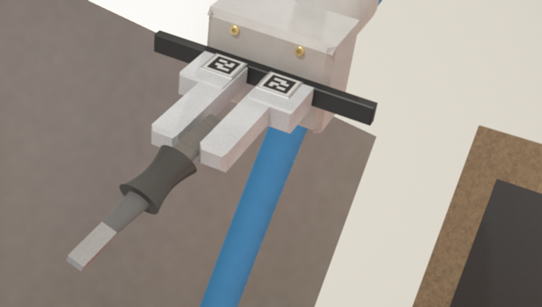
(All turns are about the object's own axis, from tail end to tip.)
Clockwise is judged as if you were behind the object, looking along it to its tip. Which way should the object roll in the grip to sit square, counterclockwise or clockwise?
clockwise

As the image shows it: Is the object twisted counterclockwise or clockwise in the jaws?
clockwise
